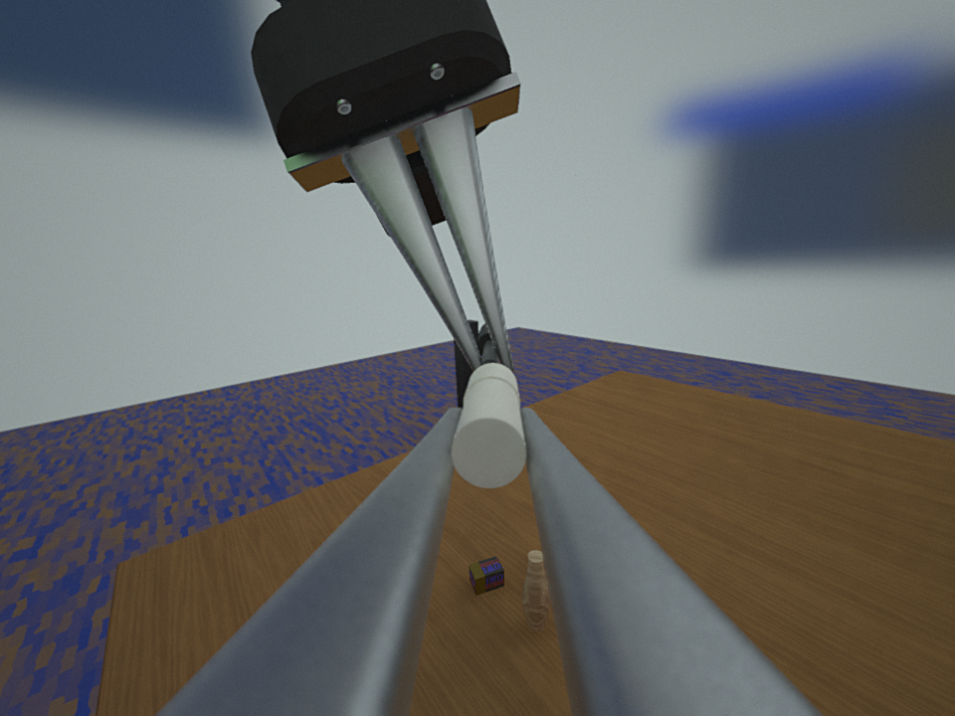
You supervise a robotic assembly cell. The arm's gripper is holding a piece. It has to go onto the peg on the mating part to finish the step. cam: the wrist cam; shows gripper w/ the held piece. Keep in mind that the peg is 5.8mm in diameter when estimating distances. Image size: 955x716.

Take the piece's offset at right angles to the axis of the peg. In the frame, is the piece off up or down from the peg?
down

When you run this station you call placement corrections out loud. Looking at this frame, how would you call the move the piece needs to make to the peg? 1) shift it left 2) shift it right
1

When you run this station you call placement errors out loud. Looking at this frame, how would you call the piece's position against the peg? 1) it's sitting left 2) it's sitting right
2

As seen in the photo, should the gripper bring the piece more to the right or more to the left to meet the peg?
It should bring it more to the left.
